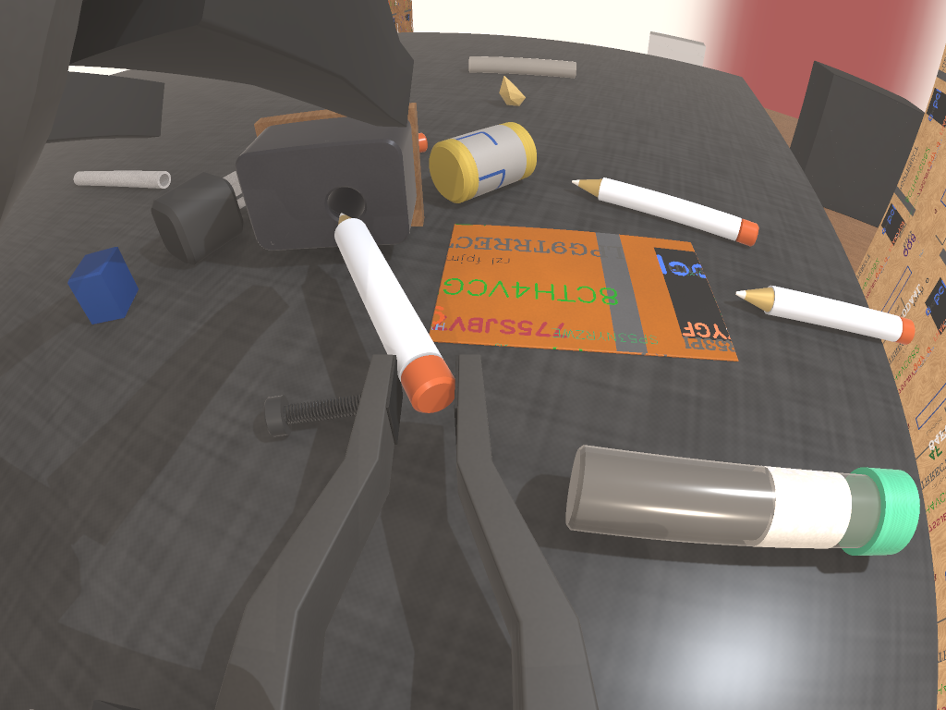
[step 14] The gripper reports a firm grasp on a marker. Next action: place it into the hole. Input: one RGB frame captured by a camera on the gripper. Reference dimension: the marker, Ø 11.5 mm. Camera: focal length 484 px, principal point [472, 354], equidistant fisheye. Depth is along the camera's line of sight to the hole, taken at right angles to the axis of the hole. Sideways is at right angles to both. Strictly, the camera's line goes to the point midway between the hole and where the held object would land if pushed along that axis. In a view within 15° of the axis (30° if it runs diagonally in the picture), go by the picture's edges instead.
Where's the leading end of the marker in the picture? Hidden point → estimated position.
[341, 214]

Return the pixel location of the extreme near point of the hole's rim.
[352, 189]

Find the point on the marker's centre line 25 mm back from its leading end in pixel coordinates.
[357, 247]

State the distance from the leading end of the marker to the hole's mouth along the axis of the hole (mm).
1.3

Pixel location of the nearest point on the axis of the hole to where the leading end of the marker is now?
[344, 207]

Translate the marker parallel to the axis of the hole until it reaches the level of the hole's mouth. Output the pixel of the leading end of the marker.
[342, 212]

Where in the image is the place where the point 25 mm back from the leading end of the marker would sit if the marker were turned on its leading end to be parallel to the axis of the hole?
[325, 253]

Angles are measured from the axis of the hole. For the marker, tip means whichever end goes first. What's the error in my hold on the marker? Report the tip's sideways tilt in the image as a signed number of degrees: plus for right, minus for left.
-22°

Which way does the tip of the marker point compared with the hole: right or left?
Left

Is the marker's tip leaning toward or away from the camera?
It's leaning away from the camera.

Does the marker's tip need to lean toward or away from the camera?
It needs to lean toward the camera.

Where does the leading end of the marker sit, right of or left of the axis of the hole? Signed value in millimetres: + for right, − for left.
-0.1

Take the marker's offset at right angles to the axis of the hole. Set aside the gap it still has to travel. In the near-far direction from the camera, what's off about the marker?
It's too far from the camera.
